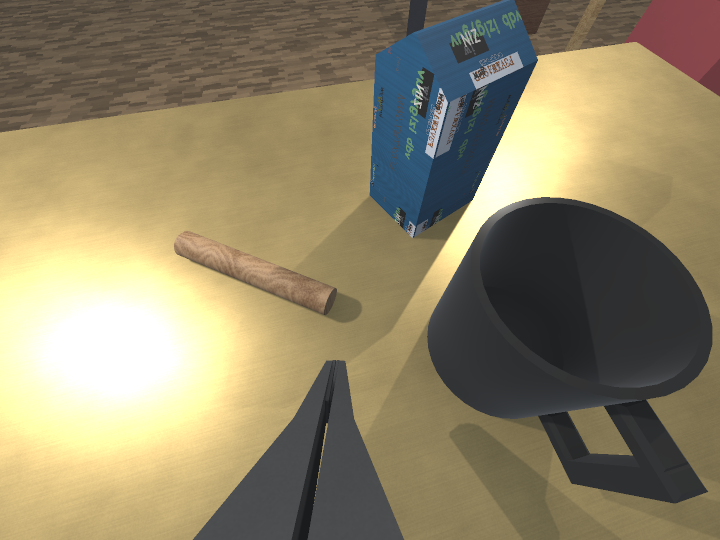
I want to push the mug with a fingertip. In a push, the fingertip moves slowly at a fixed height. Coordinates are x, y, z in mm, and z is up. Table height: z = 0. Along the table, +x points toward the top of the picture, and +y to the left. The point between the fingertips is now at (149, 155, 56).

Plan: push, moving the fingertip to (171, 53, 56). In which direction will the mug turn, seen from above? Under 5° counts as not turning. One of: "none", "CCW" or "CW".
none

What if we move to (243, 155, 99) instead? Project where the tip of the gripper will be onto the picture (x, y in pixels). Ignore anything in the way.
(338, 130)

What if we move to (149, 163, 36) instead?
(322, 378)

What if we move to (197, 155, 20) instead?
(343, 299)

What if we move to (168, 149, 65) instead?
(352, 315)

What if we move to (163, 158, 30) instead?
(335, 351)

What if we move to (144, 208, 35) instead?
(224, 389)
